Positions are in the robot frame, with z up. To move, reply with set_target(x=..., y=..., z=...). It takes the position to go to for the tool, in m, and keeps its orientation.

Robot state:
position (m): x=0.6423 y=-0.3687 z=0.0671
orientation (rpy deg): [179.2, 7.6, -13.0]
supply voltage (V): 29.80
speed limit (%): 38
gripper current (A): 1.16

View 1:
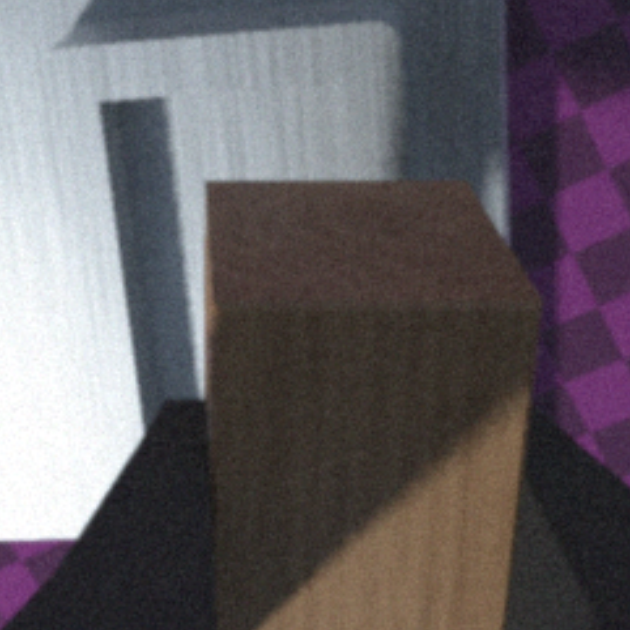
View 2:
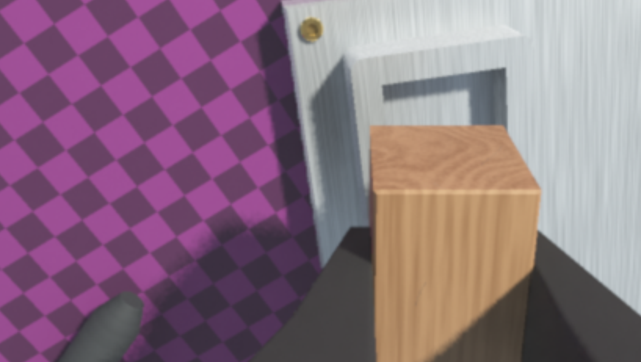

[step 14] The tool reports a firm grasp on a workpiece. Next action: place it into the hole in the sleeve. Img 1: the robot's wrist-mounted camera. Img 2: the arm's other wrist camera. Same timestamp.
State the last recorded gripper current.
1.16 A
